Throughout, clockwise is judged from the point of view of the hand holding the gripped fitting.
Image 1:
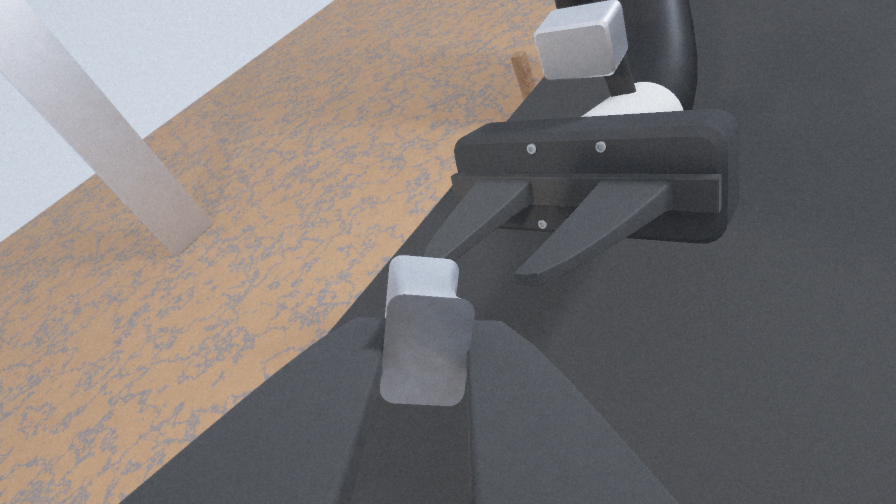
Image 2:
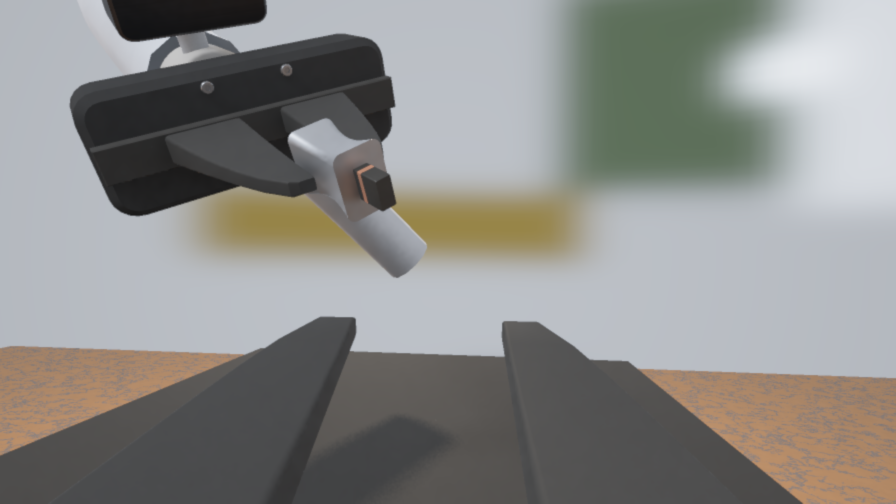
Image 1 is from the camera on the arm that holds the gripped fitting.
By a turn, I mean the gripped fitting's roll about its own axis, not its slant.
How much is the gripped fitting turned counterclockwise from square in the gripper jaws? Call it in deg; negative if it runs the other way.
-5

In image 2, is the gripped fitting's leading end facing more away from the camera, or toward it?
toward

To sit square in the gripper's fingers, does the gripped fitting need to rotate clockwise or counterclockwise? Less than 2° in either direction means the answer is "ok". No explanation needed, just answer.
counterclockwise
